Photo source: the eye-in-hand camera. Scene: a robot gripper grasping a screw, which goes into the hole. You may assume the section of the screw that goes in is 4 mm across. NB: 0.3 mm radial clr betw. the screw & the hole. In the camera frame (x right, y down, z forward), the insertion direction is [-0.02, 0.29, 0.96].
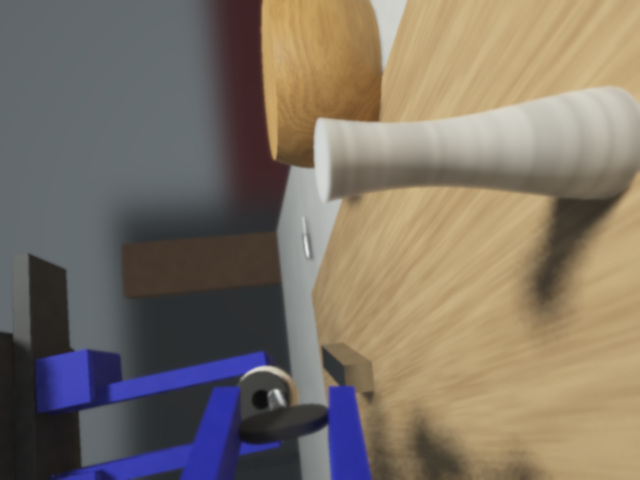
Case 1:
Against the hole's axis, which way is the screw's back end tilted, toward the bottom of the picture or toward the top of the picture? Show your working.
Leading end at [276, 397]
20 mm back along its center line: [283, 422]
If it were straight, that would be at [269, 399]
The difference has a component of 23.6 px toward the bottom of the picture
At about 5.36 px/mm, that's 23.6 / 5.36 = 4.4 mm
Its back end leans asin(4.4 / 20) = 13° that way, so its leading end points toward the top of the picture
Answer: down
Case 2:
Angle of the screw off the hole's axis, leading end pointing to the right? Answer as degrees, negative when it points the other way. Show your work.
Leading end at [276, 397]
20 mm back along its center line: [283, 422]
If it were straight, that would be at [269, 399]
The difference has a component of 14.7 px to the right
At about 5.06 px/mm, that's 14.7 / 5.06 = 2.9 mm
Its back end leans asin(2.9 / 20) = 8° that way, so its leading end points to the left
Answer: -8
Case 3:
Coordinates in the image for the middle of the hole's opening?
[261, 399]
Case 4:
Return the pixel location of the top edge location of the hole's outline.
[261, 389]
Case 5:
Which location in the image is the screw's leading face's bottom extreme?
[275, 405]
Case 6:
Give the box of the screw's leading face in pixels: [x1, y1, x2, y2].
[267, 388, 284, 405]
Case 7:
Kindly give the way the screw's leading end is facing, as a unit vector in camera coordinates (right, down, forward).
[-0.16, 0.07, 0.98]
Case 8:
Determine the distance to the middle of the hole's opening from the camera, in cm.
11.8 cm
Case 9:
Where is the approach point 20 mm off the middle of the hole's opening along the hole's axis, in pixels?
[251, 401]
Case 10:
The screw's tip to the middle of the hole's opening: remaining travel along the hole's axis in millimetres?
Unclear when looking along the axis: roughly 0 to 9 mm. A look from the side would help.
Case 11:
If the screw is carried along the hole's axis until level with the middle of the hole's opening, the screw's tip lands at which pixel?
[276, 397]
